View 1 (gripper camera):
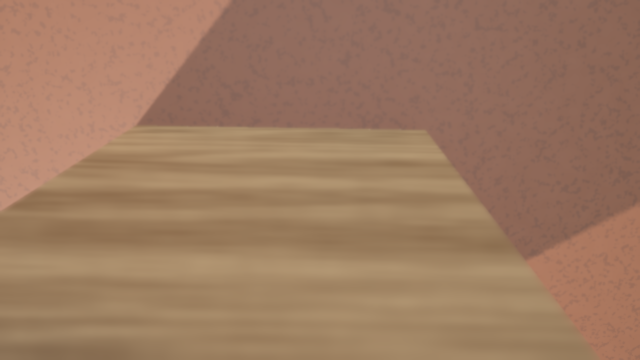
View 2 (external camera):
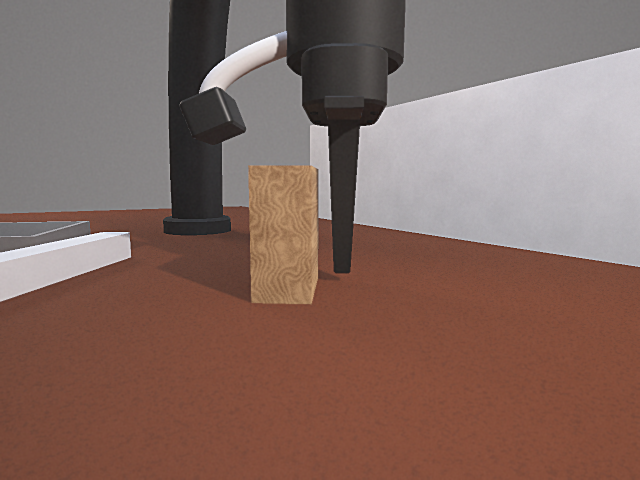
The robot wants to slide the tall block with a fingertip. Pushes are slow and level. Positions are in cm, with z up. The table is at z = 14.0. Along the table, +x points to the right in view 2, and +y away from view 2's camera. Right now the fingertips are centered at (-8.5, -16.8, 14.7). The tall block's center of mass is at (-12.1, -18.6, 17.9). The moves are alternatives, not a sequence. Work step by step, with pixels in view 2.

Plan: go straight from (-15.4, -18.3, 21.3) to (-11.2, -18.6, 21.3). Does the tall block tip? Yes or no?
Center of mass: (288, 229)
Path: (234, 174) to (301, 174)
The push is 7.3 cm up, and the edge of the base is 1.7 cm past the center of mass.
Tipping takes table friction over about 0.2, and most tables have more.
Answer: Yes

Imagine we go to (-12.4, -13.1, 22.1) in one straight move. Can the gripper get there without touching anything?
Path of the gripper's tip: (342, 272) to (289, 165)
Height above the table: 0.7 cm to 8.1 cm
After 2.2 cm, a finger hits the tall block at (317, 169).
Answer: No.

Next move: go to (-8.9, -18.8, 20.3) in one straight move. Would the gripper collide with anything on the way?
Path of the gripper's tip: (342, 272) to (339, 191)
Height above the table: 0.7 cm to 6.3 cm
Nothing is in the way.
Answer: No.

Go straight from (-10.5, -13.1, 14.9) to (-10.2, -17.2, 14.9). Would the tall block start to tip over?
Center of mass: (288, 229)
Path: (314, 258) to (317, 270)
The push is 0.9 cm up, and the edge of the base is 3.3 cm past the center of mass.
Tipping takes table friction over about 3.7, and most tables have less.
Answer: No

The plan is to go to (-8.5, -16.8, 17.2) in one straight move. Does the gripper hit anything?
Path of the gripper's tip: (342, 272) to (342, 236)
Height above the table: 0.7 cm to 3.2 cm
Nothing is in the way.
Answer: No
